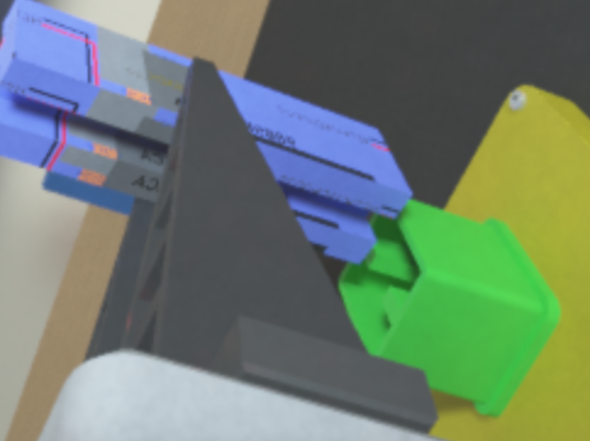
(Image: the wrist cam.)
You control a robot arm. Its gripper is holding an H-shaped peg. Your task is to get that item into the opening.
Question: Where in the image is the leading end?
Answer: (368, 194)
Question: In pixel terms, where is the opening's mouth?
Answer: (378, 276)
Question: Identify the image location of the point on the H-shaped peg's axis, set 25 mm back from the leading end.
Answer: (280, 164)
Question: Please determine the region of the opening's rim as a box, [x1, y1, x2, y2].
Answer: [345, 201, 417, 359]
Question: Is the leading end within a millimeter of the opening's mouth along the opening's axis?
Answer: No
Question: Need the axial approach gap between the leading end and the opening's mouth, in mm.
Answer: 6.3 mm
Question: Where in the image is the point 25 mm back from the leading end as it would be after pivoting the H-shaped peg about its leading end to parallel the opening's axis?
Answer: (272, 162)
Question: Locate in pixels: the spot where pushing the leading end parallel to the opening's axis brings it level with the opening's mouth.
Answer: (392, 202)
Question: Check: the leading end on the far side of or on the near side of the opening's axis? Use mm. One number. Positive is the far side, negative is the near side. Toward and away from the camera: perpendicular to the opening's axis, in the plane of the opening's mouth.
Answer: 1.3
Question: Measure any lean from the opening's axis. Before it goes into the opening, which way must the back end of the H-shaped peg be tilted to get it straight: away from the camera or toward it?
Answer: The back end must be tilted 9° away from the camera.
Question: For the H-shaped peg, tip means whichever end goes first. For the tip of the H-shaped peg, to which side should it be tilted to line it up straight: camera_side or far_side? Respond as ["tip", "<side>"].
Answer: ["tip", "camera_side"]
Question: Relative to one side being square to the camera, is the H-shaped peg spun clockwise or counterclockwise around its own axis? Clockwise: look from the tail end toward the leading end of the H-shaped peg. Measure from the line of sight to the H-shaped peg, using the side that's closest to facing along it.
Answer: Clockwise
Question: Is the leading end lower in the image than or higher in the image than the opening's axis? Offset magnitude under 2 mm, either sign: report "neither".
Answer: Higher
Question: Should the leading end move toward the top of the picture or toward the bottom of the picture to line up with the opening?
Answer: Down
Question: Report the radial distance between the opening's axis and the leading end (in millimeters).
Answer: 16.7 mm
